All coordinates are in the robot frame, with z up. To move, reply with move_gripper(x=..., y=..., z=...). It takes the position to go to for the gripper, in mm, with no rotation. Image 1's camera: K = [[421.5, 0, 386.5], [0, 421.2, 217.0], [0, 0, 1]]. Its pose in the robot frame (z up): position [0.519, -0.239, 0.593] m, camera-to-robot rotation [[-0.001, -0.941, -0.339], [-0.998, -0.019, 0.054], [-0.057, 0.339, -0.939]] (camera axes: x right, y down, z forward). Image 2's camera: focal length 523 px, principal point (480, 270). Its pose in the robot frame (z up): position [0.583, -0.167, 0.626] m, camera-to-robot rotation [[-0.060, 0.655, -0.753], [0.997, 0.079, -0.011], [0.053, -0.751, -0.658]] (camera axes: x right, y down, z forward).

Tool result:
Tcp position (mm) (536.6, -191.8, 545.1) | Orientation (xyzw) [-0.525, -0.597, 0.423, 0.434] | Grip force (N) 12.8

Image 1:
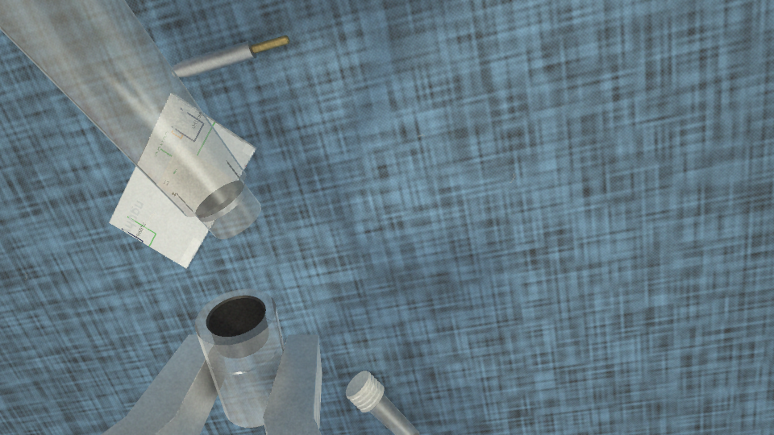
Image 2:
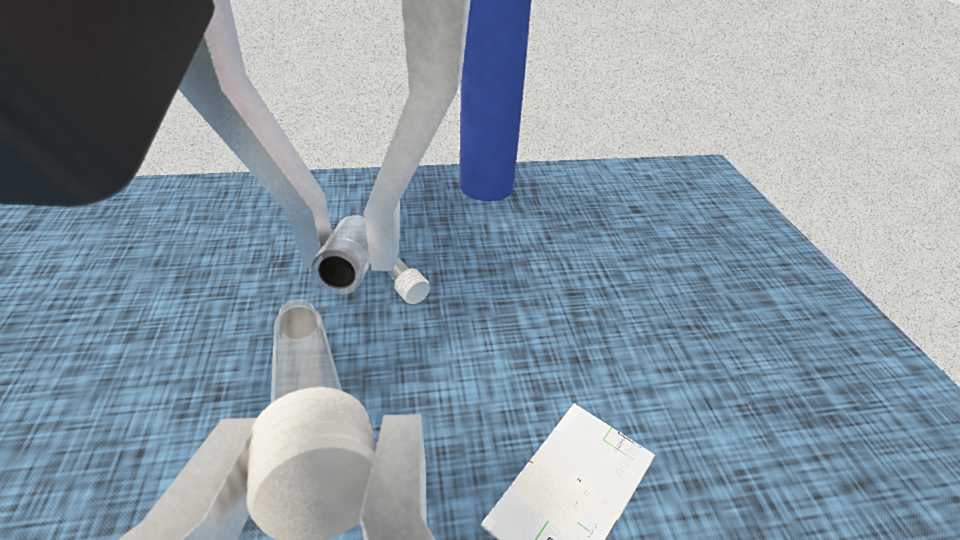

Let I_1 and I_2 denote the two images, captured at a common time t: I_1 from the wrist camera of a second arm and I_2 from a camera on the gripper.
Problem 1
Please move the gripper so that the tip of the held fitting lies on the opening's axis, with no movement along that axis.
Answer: move_gripper(x=536.4, y=-187.7, z=545.9)
